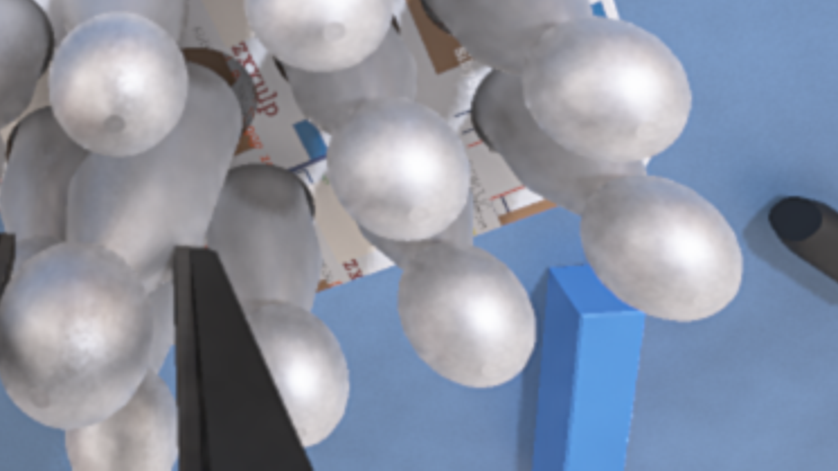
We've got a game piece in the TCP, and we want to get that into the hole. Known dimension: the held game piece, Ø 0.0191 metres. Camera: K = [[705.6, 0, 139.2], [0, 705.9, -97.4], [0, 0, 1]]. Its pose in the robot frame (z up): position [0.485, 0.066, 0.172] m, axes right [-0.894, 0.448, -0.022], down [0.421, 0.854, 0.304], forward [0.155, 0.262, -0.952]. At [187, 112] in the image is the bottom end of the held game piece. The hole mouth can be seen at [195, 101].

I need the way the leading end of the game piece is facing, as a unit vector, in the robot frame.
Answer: [-0.23, 0.20, -0.95]

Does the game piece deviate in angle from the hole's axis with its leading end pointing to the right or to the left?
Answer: right

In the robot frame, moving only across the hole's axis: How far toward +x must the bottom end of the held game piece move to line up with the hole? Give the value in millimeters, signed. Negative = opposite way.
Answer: -1

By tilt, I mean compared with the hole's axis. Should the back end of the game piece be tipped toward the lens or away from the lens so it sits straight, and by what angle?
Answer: Away from the lens, 6°

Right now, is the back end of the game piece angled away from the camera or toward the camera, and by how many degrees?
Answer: Toward the camera, 6 degrees

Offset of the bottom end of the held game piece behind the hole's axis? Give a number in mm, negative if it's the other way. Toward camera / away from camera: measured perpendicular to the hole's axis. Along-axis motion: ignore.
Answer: -1

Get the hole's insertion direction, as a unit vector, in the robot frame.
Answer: [0.00, 0.00, -1.00]
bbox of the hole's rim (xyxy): [134, 46, 257, 153]
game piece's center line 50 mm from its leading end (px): [66, 344]
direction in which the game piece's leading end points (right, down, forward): [0.31, -0.21, 0.92]
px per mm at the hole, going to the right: 5.7
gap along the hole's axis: 4 mm
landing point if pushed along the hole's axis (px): [186, 99]
